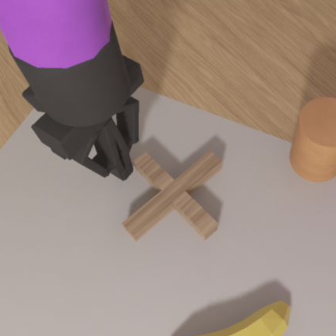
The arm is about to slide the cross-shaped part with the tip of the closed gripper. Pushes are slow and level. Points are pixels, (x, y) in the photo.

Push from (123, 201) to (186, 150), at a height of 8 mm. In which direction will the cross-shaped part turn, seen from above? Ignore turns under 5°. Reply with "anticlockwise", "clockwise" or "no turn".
clockwise
